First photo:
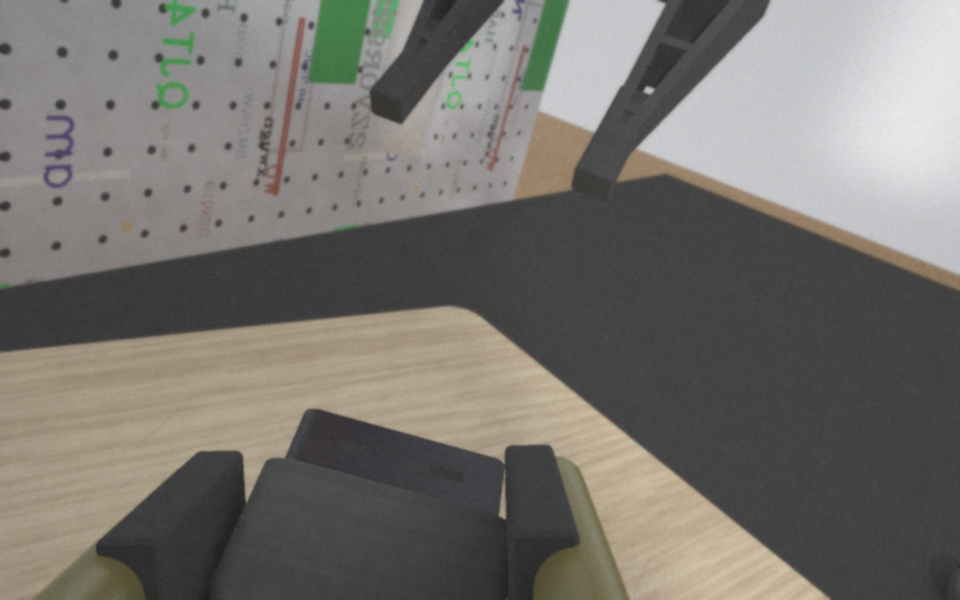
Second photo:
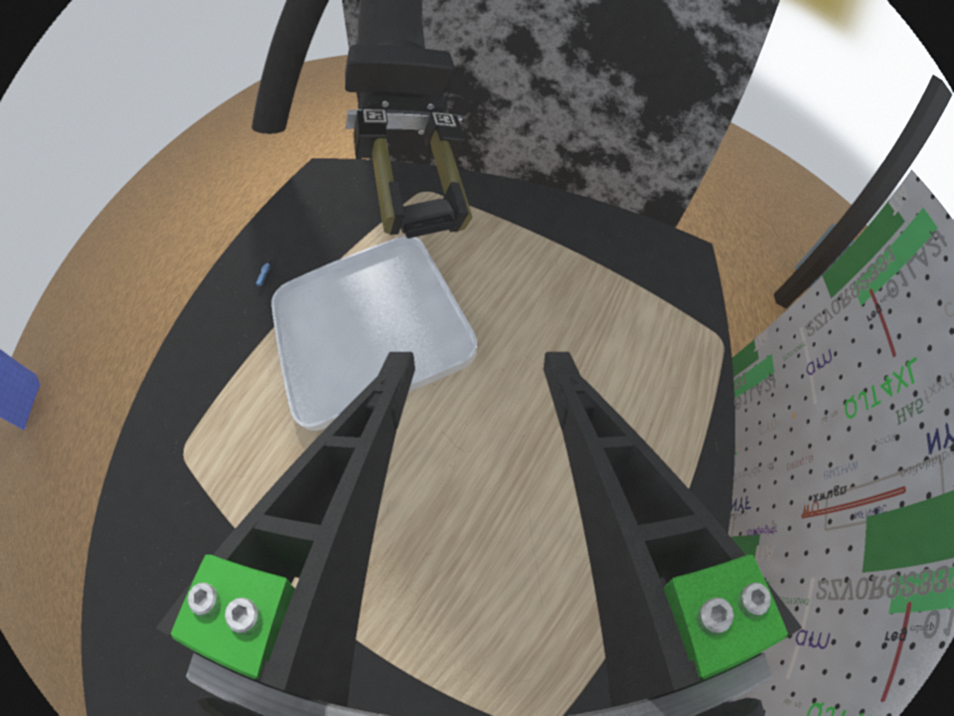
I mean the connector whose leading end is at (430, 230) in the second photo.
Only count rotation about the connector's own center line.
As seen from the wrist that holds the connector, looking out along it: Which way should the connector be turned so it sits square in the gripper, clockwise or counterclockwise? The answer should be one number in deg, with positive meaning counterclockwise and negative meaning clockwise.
16
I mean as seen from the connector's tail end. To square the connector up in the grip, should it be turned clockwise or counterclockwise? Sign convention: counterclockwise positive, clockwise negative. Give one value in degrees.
16
